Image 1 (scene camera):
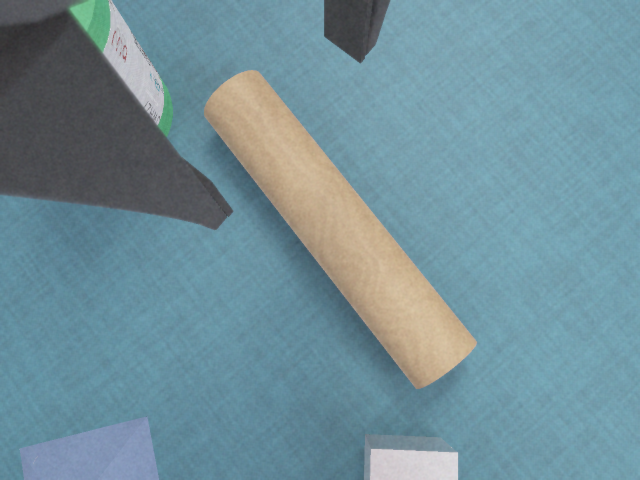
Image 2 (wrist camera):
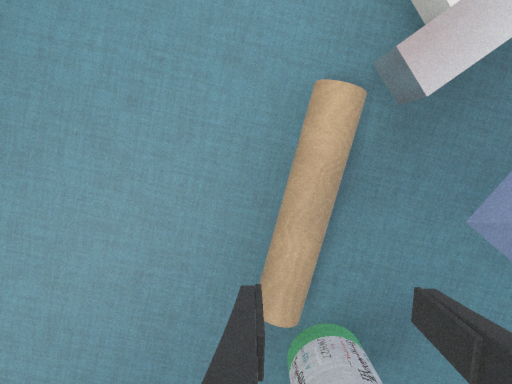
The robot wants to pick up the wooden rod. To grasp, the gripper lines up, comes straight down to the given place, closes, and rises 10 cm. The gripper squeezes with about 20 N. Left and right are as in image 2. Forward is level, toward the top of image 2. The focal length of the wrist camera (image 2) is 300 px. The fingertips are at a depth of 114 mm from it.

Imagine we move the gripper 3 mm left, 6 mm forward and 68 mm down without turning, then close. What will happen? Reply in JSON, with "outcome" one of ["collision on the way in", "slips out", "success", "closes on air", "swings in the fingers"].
{"outcome": "slips out"}
